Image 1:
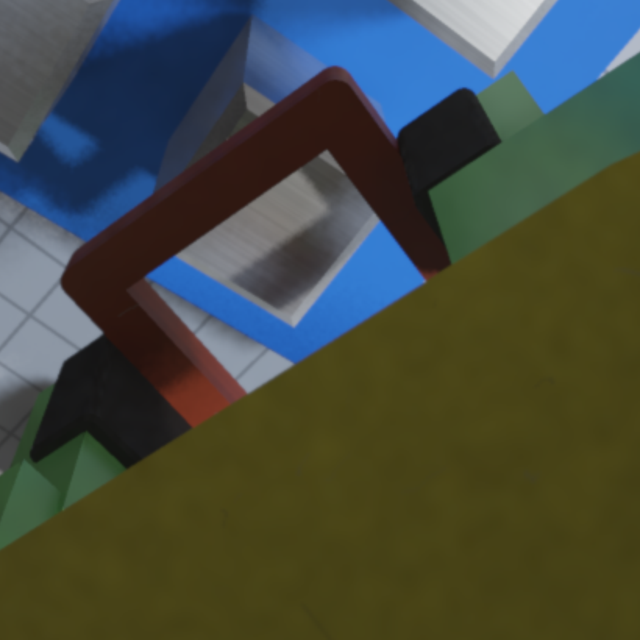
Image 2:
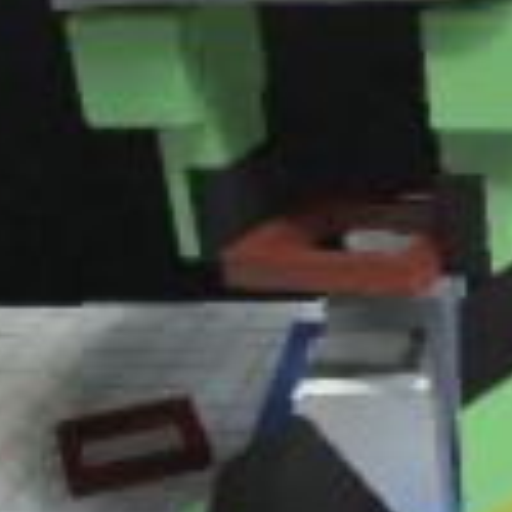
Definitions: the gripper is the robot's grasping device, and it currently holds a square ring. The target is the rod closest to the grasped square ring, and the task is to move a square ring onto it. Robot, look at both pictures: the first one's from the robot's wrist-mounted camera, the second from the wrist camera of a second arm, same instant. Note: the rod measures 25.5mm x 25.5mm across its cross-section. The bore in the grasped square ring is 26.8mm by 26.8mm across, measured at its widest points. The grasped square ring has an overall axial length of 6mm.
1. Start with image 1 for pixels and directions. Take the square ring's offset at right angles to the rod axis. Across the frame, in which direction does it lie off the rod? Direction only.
right
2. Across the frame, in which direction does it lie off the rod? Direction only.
right
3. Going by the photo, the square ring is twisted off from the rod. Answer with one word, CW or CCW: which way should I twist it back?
CCW
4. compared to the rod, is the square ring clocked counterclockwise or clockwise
clockwise
